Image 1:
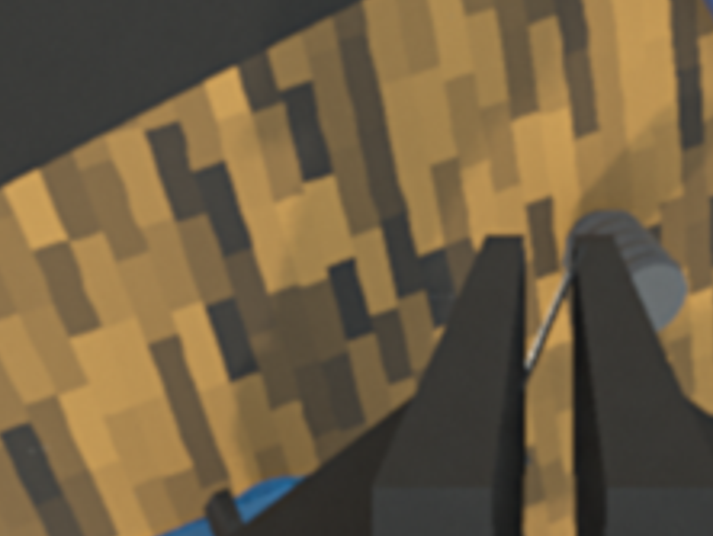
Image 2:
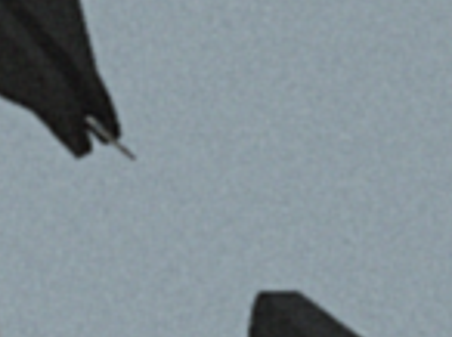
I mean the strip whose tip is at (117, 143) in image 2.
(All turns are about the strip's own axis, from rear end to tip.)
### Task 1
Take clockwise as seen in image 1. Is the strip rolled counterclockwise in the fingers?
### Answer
no
